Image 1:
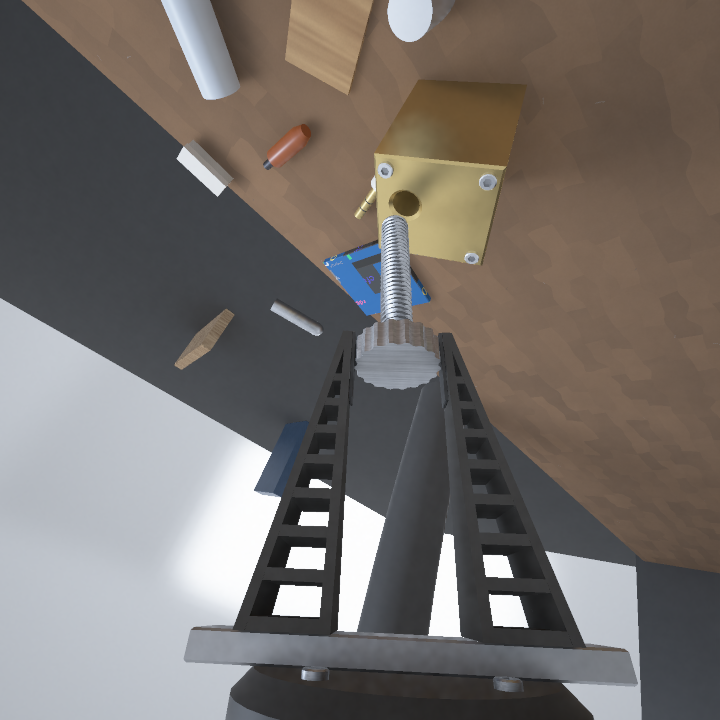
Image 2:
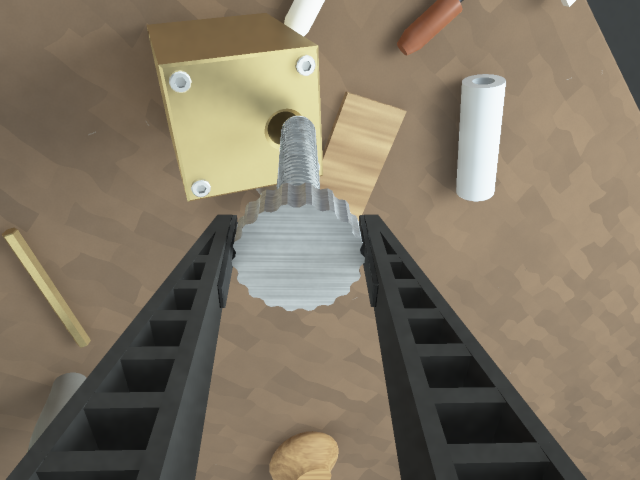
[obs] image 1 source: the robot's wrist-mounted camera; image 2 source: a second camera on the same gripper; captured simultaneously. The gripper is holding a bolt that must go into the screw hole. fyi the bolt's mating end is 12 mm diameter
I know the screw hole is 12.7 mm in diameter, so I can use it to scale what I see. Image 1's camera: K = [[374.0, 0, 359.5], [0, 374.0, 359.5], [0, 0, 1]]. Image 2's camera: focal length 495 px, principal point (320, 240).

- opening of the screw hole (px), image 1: (405, 205)
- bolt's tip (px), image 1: (394, 225)
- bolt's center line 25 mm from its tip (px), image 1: (395, 264)
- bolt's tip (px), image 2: (298, 131)
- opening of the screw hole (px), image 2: (285, 129)
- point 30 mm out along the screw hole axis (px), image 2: (311, 162)
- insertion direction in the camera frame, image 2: [-0.33, -0.52, 0.79]
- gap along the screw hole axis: 10.8 mm
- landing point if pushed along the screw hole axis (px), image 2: (289, 121)
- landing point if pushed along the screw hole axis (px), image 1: (401, 211)

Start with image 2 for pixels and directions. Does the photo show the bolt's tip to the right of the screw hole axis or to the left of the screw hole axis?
right

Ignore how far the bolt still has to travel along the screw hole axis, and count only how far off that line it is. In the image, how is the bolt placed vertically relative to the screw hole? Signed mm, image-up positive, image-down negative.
+3.1 mm

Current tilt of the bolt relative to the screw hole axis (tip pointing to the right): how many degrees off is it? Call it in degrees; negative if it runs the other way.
17

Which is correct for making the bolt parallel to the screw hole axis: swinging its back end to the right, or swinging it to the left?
right

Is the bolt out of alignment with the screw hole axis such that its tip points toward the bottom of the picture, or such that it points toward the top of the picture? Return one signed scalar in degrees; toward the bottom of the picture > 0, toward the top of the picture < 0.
-1

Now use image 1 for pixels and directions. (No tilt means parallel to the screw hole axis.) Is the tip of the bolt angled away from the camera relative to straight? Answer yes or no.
yes
